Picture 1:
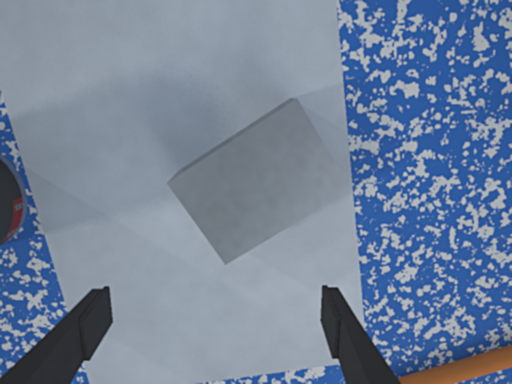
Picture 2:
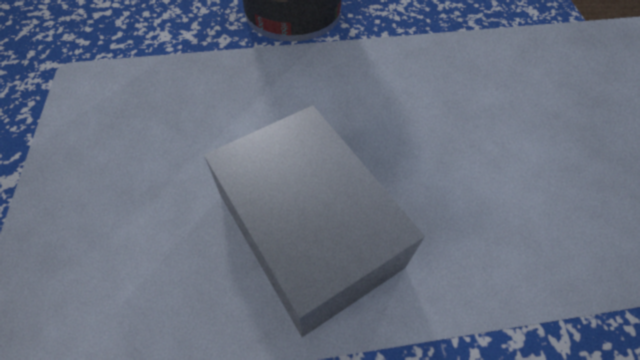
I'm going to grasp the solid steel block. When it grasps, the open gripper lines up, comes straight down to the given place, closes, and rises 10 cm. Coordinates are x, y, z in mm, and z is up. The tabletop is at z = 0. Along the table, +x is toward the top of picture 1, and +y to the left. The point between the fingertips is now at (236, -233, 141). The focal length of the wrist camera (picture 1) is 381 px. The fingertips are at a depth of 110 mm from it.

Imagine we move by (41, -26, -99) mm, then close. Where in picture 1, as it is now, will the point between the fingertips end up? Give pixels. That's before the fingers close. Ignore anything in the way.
(282, 129)

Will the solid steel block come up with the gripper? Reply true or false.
false
